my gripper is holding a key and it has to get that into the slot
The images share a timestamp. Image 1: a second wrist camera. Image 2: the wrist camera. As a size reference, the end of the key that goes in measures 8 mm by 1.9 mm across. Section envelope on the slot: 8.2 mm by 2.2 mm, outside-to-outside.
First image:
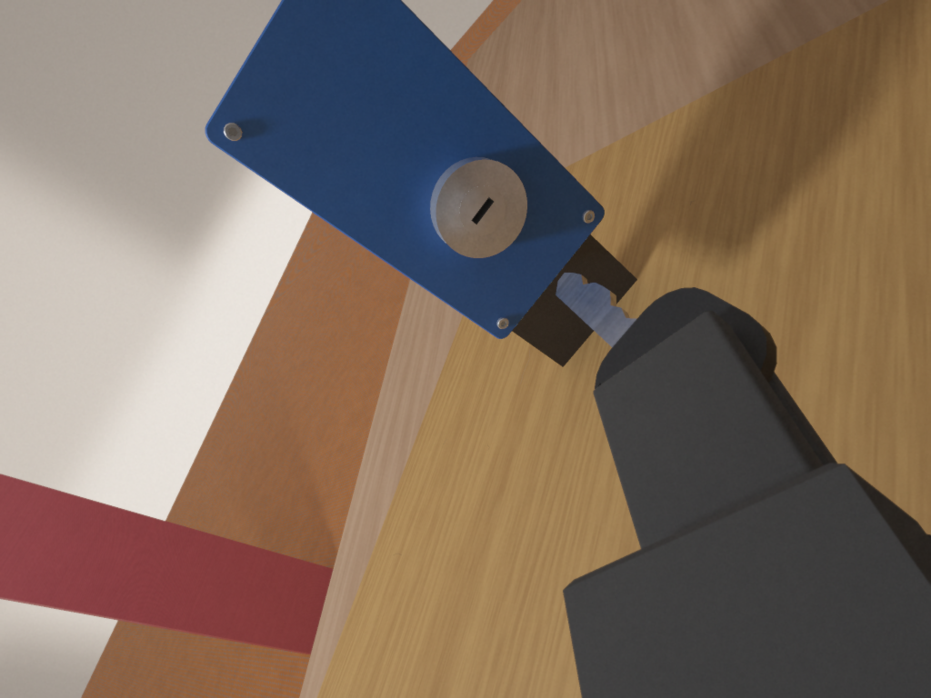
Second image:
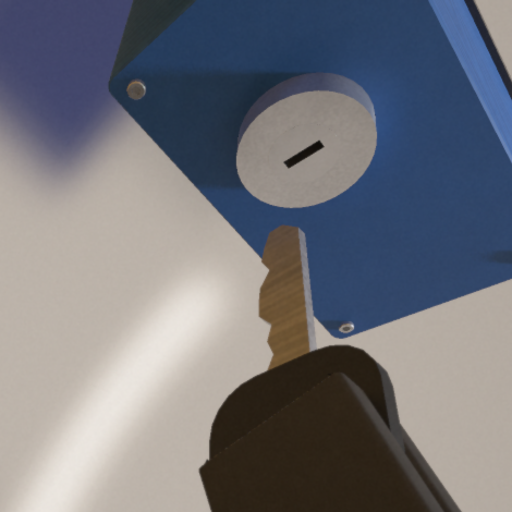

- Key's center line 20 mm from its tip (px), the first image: [605, 313]

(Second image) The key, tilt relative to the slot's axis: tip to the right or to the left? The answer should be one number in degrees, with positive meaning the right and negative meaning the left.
-4
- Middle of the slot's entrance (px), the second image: [303, 154]
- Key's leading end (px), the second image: [279, 232]

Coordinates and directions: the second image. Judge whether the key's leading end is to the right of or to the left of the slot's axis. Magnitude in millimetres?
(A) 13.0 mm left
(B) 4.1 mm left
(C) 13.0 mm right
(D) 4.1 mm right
B

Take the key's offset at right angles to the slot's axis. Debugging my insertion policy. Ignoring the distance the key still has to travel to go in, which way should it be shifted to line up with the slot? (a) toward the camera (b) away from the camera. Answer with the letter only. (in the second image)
b

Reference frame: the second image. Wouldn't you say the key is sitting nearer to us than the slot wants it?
Yes

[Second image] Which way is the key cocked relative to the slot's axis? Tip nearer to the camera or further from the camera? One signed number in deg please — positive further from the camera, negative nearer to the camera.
0
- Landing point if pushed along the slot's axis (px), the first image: [506, 240]
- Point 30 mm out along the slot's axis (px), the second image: [303, 251]
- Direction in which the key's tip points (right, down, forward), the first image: [-0.24, -0.46, 0.85]
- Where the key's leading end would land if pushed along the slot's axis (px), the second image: [282, 108]
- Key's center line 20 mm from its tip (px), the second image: [285, 318]
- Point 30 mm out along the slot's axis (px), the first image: [524, 235]
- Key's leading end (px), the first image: [564, 278]
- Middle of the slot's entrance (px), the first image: [482, 211]

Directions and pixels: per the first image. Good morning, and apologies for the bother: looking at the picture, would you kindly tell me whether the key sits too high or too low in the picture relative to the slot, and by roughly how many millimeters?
Too low, by 9.0 mm

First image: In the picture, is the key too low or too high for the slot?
It's too low in the picture.
